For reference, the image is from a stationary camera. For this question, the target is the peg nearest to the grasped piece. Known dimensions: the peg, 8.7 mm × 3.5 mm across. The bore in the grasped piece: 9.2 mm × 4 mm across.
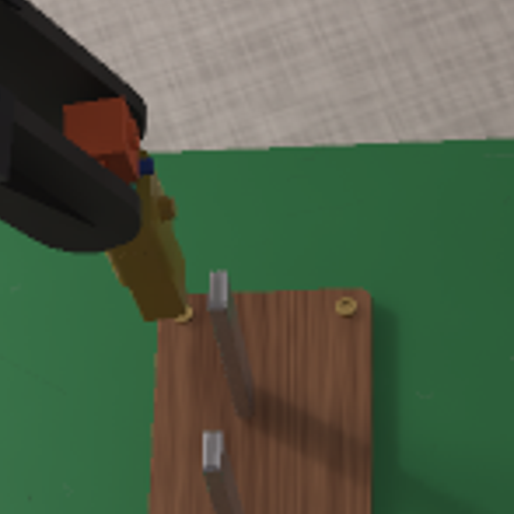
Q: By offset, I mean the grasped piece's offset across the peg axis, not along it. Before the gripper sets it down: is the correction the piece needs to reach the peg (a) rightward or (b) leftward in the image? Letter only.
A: a
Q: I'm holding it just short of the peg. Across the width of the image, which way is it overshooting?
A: To the left.
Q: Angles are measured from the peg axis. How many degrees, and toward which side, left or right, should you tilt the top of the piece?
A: 4 degrees, right
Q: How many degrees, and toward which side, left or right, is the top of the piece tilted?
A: 4 degrees, left
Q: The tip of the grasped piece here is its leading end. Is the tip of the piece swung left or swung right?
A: It's swung right.
